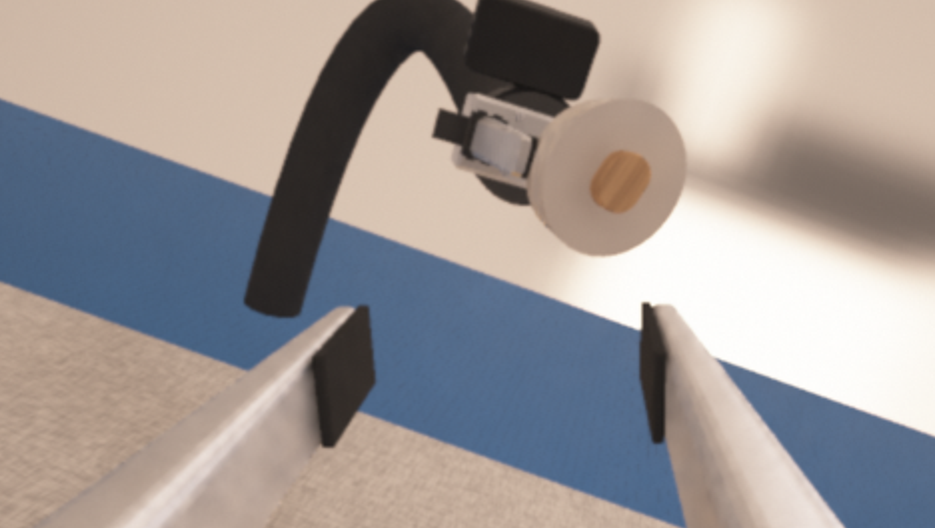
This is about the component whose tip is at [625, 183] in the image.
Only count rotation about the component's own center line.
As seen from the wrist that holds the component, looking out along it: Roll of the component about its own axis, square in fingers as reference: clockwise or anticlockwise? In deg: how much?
18 degrees anticlockwise

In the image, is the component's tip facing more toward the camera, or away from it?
Toward

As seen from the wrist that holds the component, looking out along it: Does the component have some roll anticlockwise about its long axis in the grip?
Yes
